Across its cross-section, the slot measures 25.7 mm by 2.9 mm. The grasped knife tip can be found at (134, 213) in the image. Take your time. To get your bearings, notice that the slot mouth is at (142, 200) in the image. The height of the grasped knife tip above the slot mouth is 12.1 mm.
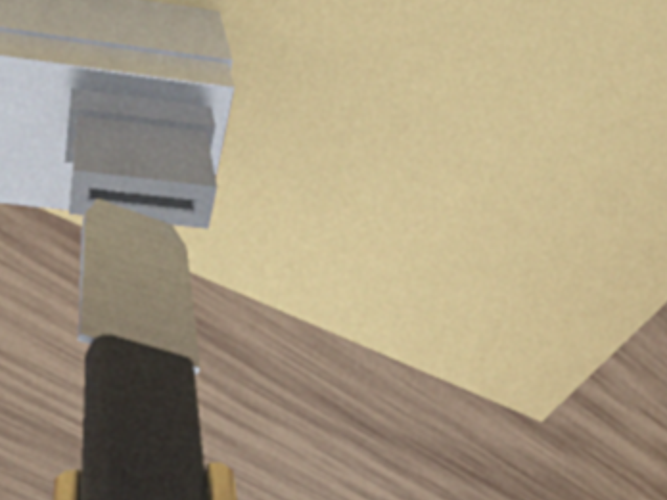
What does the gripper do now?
Swing the grasped knife's back end 3 degrees to the near side, pivoting on its leading end. Twist it 15 degrees counterclockwise, as seen from its back end. Shift the grasped knife 2 mm right and 4 mm to the far side. Then push it straight in.
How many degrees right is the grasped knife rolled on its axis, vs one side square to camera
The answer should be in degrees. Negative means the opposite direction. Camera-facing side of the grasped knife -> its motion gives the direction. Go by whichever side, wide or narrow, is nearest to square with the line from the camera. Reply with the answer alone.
+24
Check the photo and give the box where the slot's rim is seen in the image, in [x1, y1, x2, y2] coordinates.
[89, 189, 195, 211]
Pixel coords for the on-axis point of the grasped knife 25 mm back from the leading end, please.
(137, 280)
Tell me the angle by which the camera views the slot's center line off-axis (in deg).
30 degrees
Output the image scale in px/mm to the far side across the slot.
3.6
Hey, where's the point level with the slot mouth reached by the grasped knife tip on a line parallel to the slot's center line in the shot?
(133, 187)
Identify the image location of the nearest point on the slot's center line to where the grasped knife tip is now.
(144, 227)
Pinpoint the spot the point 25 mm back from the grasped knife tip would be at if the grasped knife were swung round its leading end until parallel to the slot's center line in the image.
(137, 275)
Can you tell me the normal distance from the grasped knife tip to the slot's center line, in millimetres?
4 mm
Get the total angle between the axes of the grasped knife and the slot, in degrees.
3 degrees
